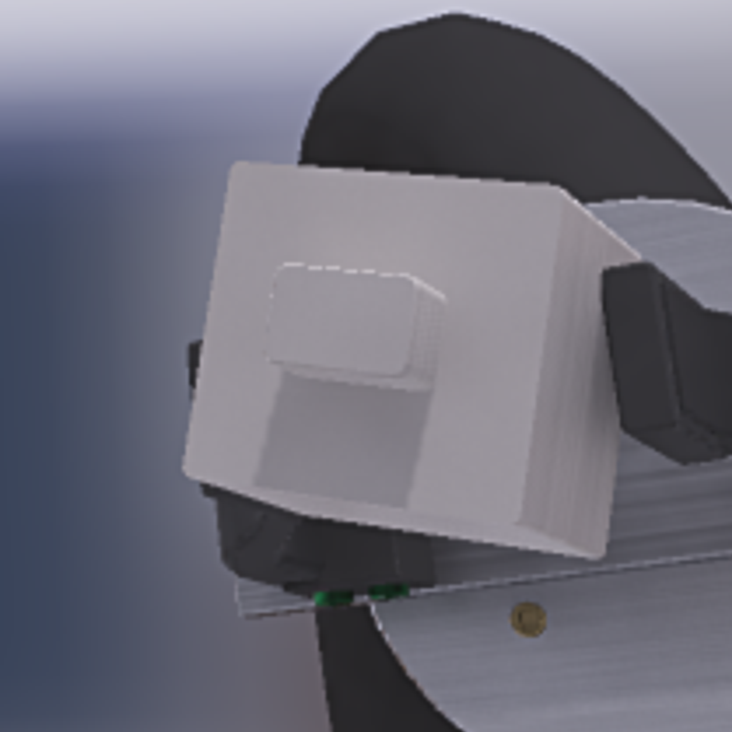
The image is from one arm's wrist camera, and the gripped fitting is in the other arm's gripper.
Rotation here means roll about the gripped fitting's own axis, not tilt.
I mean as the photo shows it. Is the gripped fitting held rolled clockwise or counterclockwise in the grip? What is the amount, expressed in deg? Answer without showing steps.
16 degrees clockwise

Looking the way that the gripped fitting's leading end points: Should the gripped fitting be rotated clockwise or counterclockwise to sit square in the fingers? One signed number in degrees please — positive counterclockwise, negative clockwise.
-16

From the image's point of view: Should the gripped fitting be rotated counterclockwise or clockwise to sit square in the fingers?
Counterclockwise

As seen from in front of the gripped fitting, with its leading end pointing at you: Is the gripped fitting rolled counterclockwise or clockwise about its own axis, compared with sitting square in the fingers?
Clockwise
